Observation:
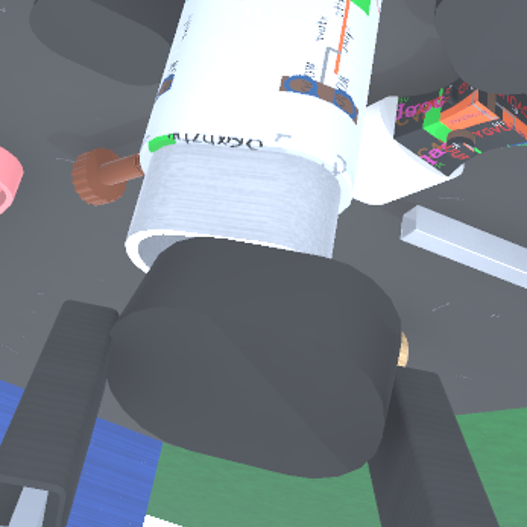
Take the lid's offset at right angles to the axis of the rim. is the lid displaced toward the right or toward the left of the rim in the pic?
toward the right

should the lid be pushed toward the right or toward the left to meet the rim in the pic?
toward the left

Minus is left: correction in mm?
-8.4 mm

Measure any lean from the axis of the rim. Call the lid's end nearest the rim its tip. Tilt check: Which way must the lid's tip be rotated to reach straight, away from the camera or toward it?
The tip must be rotated 25° toward the camera.

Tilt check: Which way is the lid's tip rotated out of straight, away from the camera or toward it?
The tip is rotated 25° away from the camera.

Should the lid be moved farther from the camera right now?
Yes

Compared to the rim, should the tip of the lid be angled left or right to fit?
Left.

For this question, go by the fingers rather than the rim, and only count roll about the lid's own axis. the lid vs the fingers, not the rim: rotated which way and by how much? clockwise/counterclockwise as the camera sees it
counterclockwise, 12°

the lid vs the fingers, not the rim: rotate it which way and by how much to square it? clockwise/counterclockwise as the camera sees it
clockwise, 12°
